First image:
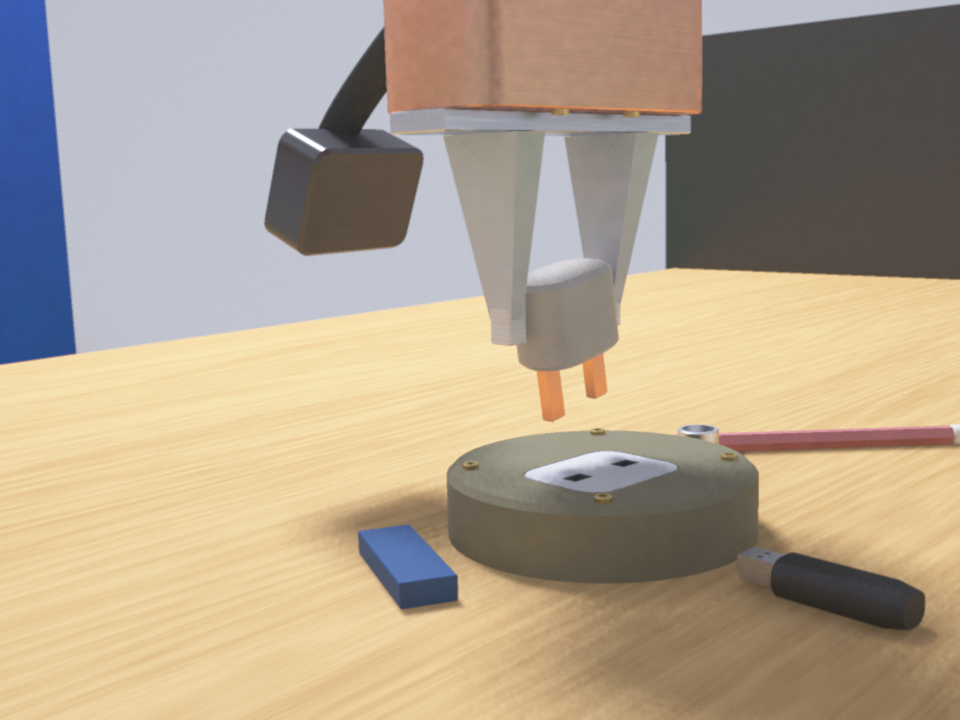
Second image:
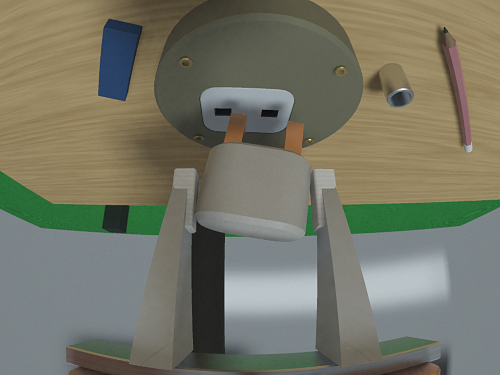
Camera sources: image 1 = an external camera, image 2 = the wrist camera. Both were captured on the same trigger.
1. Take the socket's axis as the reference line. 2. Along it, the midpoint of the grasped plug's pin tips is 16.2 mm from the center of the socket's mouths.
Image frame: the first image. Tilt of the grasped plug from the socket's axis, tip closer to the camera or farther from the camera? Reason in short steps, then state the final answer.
If it were straight, the grasped plug would be seen about 78° from end-on
It's seen about 70° from end-on
Its tail end leans 78 - 70 = 8° closer to the camera, so its tip points farther from the camera
Final answer: farther
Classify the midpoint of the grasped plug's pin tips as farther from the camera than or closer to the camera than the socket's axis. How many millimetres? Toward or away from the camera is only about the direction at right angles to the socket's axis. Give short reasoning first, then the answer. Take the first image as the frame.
The first image: tip at [576, 407], socket at [601, 470]
The second image: tip at [267, 119], socket at [246, 112]
Let g be the gap along the axis, d the offset away from the first image's camera, and s the offset to the right in the first image
s ≈ -7.6 mm
In the first image it looks 20.0 mm out along the axis: 0.97 g + 0.26 d = 20.0
In the second image it looks 8.2 mm across the axis (right is positive): 0.78 d + 0.62 s = 8.2
Solving: g = 16.2 mm, d = 16.6 mm
Final answer: 16.6 mm farther
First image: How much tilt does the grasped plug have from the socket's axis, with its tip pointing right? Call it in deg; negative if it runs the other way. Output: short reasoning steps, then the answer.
Tip at [576, 407]
30 mm back along its center line: [565, 316]
If it were straight, that would be at [574, 313]
The difference has a component of 9.4 px left
At about 3.21 px/mm, that's 9.4 / 3.21 = 2.9 mm
Its tail end leans asin(2.9 / 30) = 6° that way, so its tip points right
Final answer: +6
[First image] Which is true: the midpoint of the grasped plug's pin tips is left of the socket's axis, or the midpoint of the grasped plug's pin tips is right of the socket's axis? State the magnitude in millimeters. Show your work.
Tip at [576, 407], socket at [601, 470]
Gap along the axis ≈ 16.2 mm
Pushed straight in, it lands at [576, 456]
Its miss has a component of 24.5 px left
Scale that way ≈ 3.21 px/mm
Offset = 24.5 / 3.21 = 7.6 mm
Final answer: 7.6 mm left
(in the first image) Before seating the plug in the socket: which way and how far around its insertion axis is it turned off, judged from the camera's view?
counterclockwise 3°
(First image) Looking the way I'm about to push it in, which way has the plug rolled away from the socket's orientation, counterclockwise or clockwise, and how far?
Counterclockwise, 3°.
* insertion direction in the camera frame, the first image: [0.03, 0.99, 0.16]
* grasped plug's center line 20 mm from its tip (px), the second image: [259, 164]
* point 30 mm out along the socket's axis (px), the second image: [246, 169]
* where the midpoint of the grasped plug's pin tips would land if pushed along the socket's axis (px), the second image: [265, 89]
